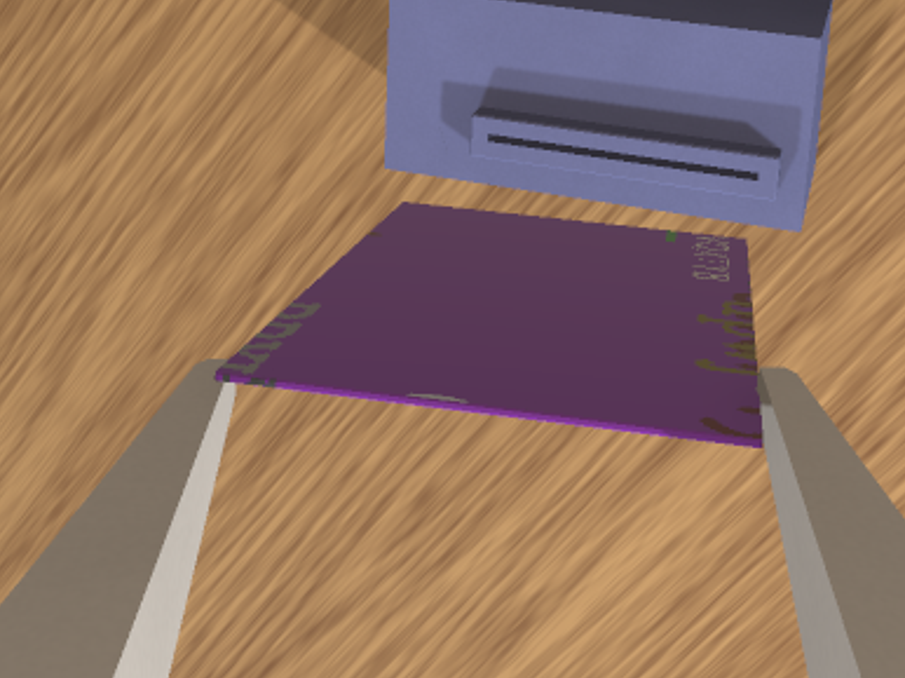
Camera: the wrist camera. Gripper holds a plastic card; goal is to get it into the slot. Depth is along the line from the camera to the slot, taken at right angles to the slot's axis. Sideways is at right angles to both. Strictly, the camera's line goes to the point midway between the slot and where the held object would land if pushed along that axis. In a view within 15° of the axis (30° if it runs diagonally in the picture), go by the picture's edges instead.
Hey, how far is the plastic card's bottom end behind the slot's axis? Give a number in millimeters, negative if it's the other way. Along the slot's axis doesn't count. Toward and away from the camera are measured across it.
-11.8

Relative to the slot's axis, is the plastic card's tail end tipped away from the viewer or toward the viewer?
toward

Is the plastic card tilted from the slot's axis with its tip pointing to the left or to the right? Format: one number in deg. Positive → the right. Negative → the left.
-1.5
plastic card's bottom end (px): (572, 222)
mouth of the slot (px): (620, 156)
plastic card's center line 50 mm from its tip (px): (530, 309)
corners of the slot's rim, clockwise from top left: (491, 134), (755, 172), (754, 180), (490, 141)
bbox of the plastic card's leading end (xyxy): [411, 202, 737, 243]
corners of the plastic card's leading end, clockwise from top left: (412, 202), (737, 237), (737, 243), (411, 208)
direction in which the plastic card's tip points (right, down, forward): [0.12, -0.04, 0.99]
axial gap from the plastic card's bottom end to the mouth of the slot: 60.0 mm
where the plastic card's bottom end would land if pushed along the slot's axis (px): (644, 106)
